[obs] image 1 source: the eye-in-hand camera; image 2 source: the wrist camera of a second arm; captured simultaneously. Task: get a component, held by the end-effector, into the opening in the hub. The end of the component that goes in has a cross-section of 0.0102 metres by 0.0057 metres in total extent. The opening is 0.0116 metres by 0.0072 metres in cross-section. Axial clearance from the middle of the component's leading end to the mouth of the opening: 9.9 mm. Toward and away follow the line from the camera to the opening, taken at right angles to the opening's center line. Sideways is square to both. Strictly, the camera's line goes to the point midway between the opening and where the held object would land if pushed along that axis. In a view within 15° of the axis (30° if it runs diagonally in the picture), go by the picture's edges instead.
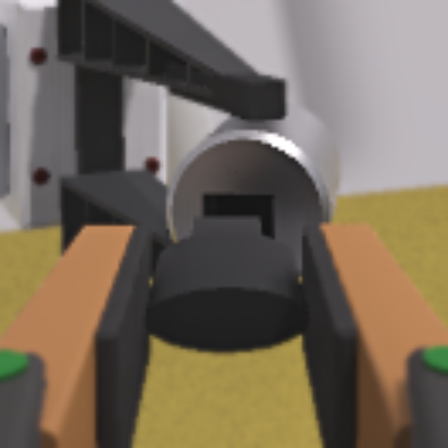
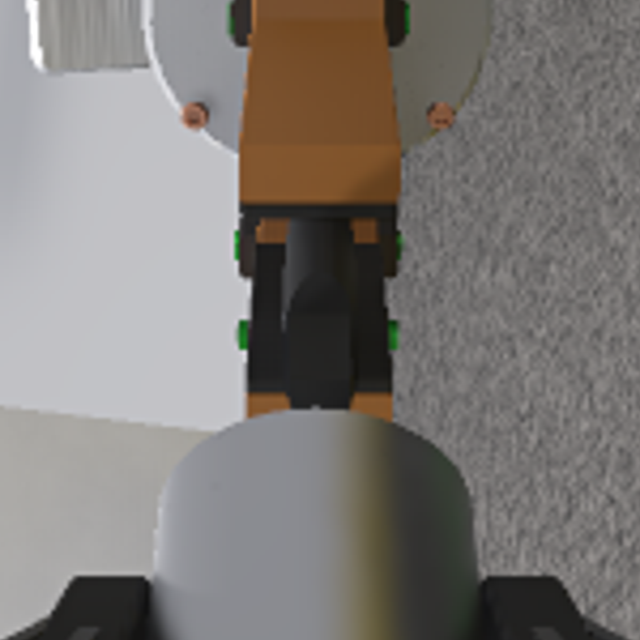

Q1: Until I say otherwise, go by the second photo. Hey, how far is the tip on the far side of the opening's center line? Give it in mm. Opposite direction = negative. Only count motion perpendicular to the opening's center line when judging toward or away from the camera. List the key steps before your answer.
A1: The second photo: tip at (320, 422), opening at (320, 500)
The first photo: tip at (227, 234), opening at (237, 217)
Let g be the gap along the axis, d the offset away from the second photo's camera, and s the offset to the right in the second photo
s ≈ 0.0 mm
In the second photo it looks 7.3 mm out along the axis: 0.74 g - 0.68 d = 7.3
In the first photo it looks 0.0 mm across the axis (right is positive): 0.86 d + 0.51 s = 0.0
Solving: g = 9.9 mm, d = 0.0 mm
Final answer: 0.0
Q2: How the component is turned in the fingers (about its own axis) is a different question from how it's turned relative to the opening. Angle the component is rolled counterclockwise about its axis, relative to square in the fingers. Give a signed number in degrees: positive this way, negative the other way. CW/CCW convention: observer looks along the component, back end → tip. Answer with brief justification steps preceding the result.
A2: Across its tip, its midline runs from (291, 422) to (349, 422)
Square in the fingers, that would run from (291, 422) to (349, 422)
So it's rolled about 0°
Final answer: 0
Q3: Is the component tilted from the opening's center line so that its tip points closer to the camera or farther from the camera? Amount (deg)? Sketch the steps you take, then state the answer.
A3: Tip at (320, 422)
30 mm back along its center line: (320, 272)
If it were straight, that would be at (319, 231)
The difference has a component of 38.5 px farther from the camera
At about 7.14 px/mm, that's 38.5 / 7.14 = 5.4 mm
Its back end leans asin(5.4 / 30) = 10° that way, so its tip points closer to the camera
Final answer: 10 deg closer
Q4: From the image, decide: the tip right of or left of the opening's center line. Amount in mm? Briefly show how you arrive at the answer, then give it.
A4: Tip at (320, 422), opening at (320, 500)
Gap along the axis ≈ 9.9 mm
Pushed straight in, it lands at (320, 500)
Its miss has a component of 0.2 px left
Scale that way ≈ 11.21 px/mm
Offset = 0.2 / 11.21 = 0.0 mm
Final answer: 0.0 mm
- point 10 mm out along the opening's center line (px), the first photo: (227, 234)
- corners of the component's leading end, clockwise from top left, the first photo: (195, 217), (258, 217), (257, 251), (195, 251)
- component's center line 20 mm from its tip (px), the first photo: (227, 279)
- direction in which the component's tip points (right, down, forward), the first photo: [-0.03, -0.10, 0.99]
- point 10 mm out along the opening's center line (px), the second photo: (320, 422)
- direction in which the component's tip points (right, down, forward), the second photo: [0.00, 0.59, -0.81]
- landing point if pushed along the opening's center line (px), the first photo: (237, 217)
